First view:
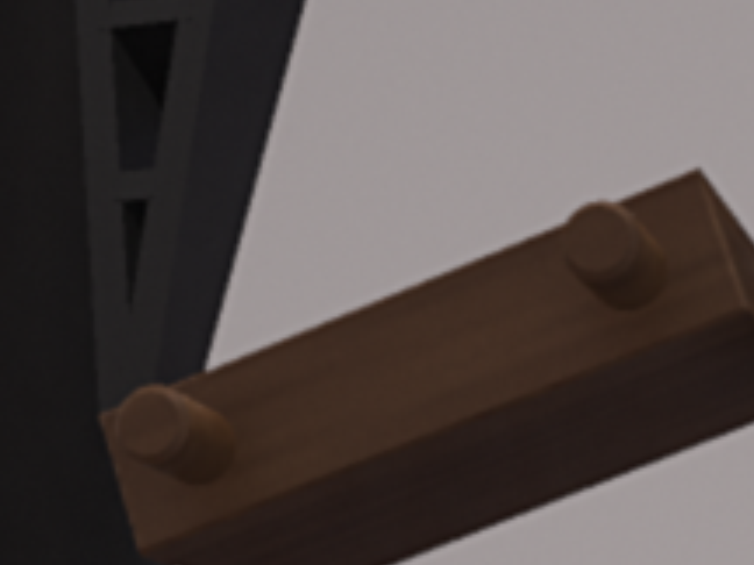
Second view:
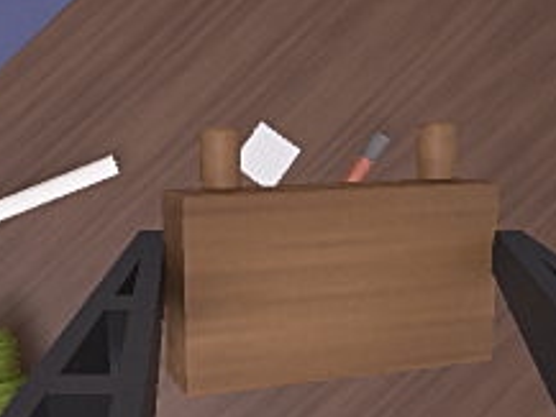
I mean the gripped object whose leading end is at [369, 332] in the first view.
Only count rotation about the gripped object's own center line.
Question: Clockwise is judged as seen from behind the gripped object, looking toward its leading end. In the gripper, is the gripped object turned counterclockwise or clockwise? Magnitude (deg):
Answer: Clockwise, 18°

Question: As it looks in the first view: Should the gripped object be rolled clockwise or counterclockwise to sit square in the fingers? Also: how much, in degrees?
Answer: Clockwise, 18°
